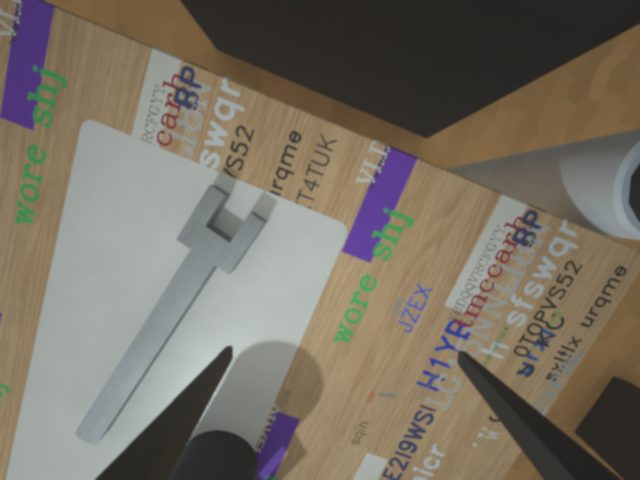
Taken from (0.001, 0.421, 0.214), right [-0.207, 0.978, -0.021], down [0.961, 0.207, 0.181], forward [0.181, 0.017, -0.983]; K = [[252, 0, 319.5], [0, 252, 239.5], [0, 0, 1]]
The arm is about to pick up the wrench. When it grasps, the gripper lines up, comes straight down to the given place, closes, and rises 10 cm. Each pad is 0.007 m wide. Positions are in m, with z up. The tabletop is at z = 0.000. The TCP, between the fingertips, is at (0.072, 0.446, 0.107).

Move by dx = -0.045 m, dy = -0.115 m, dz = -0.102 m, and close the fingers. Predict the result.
It swings in the fingers, since they grip too far from its center of mass.

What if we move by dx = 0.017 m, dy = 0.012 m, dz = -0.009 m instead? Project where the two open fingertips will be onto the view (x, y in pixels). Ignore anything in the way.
(257, 372) and (461, 377)

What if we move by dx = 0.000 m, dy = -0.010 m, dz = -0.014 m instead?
(223, 331) and (425, 335)

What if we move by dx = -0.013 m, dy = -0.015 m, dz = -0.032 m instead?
(230, 293) and (411, 297)

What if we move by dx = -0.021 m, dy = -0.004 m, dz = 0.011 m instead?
(222, 320) and (478, 325)

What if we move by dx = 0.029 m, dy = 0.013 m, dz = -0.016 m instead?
(258, 384) and (449, 389)
